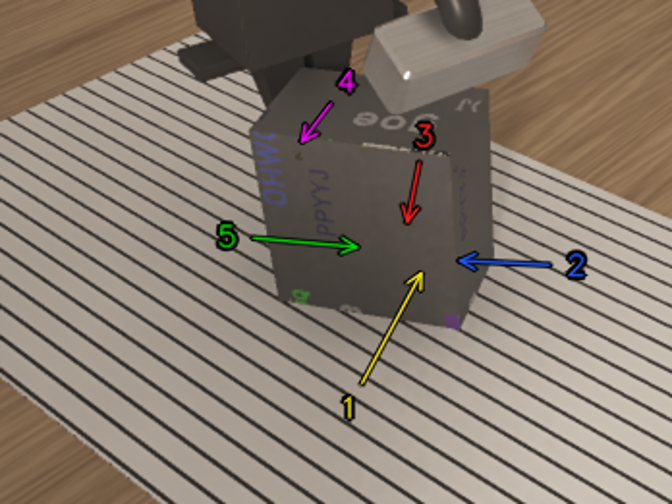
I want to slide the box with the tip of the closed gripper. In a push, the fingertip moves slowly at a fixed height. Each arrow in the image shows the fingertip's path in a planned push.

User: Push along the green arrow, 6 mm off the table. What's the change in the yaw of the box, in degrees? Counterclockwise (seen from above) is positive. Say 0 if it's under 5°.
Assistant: -28
